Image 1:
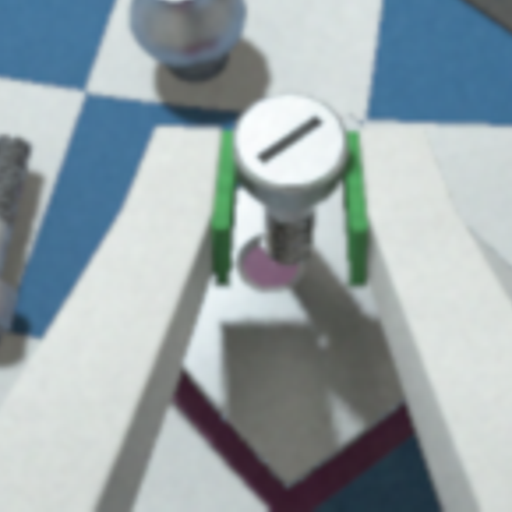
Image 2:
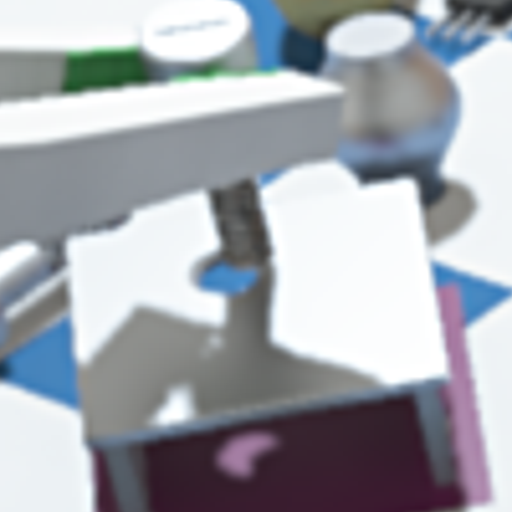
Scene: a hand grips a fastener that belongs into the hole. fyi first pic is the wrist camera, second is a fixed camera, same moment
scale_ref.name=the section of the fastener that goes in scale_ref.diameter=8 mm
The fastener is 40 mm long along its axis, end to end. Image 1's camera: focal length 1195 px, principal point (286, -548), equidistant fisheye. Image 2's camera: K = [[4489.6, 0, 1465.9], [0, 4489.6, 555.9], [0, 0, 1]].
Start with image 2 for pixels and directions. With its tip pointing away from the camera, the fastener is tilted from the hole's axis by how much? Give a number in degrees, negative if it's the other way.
0
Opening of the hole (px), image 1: (270, 262)
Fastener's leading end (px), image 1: (288, 245)
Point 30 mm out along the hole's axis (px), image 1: (268, 191)
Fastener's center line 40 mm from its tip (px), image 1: (290, 140)
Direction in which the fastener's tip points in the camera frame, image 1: [0.00, 0.86, 0.51]
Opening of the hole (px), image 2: (225, 270)
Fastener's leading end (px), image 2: (249, 255)
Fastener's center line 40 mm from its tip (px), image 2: (193, 29)
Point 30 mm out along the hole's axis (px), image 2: (182, 103)
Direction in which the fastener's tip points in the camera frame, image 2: [0.01, 0.73, 0.69]
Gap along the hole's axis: 2.0 mm
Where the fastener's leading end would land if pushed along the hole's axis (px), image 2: (251, 265)
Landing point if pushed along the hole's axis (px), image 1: (288, 249)
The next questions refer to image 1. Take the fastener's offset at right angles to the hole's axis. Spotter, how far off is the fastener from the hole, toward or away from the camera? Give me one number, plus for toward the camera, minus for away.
-2.4 mm
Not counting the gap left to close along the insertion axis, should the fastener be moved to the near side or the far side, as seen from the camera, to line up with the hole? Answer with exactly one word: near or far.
near
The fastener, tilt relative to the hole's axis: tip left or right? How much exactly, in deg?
0°
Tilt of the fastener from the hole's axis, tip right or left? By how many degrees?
0°
